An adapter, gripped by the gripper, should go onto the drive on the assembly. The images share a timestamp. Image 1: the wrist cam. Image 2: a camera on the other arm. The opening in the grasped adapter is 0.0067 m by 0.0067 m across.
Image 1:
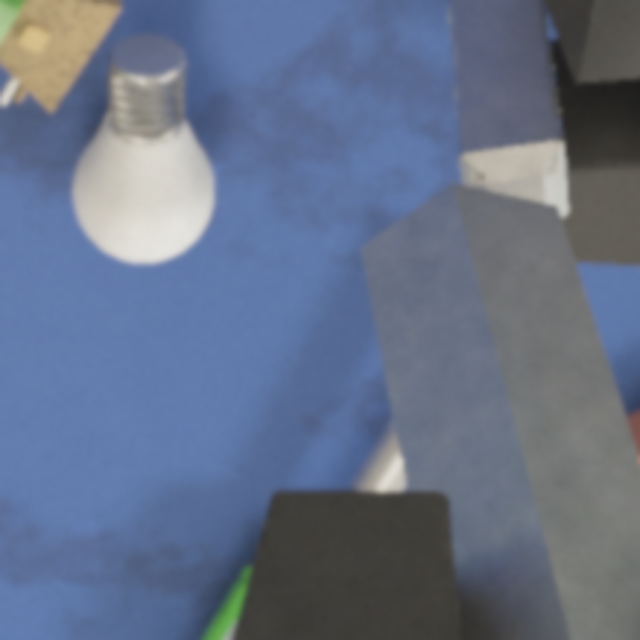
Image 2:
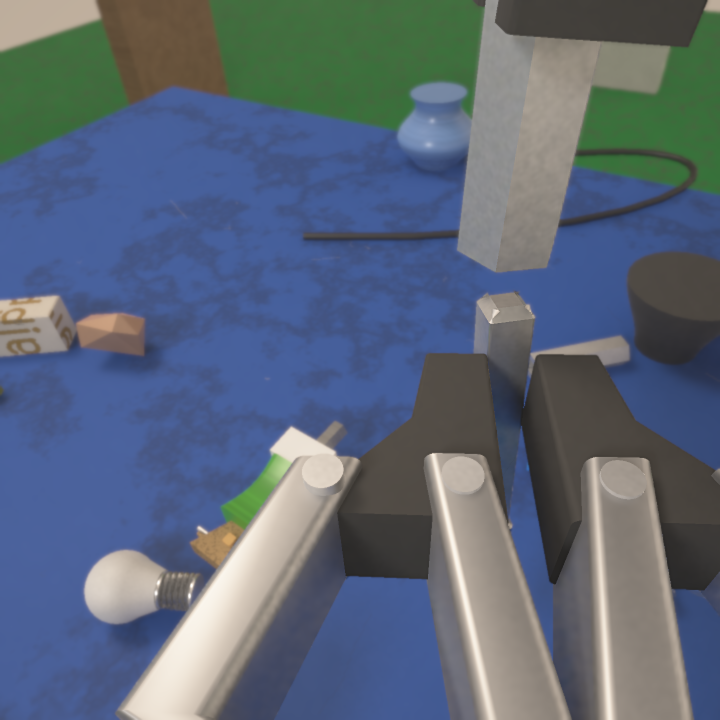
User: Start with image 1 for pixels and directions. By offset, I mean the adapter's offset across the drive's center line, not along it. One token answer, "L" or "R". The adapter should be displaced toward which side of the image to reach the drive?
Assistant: R
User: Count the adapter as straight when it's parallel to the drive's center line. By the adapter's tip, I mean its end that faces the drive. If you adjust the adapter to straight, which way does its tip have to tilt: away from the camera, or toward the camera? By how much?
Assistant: Toward the camera, 2 degrees
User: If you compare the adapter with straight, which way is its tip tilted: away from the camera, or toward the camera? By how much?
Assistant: Away from the camera, 2 degrees
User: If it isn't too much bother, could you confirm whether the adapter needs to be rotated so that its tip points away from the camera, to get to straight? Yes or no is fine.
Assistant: No
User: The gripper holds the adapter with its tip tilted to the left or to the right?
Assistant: The tip is tilted to the left.
